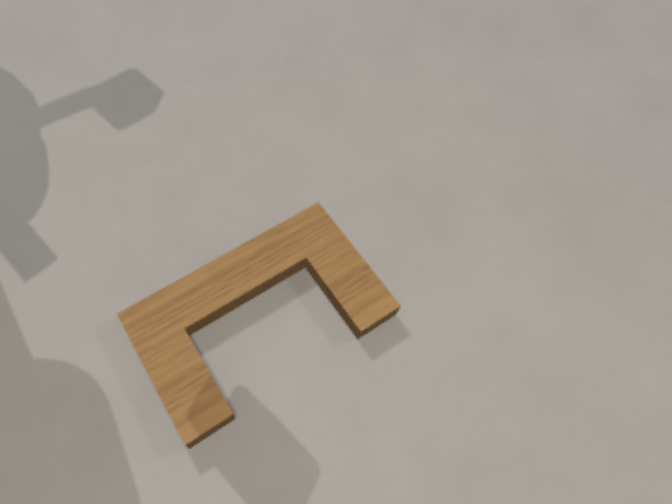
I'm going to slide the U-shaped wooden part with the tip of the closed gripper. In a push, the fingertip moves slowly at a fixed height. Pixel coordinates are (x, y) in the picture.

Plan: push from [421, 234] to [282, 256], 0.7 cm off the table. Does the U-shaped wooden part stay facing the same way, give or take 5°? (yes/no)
no

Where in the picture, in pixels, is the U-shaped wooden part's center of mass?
[251, 302]

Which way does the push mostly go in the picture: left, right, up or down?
left
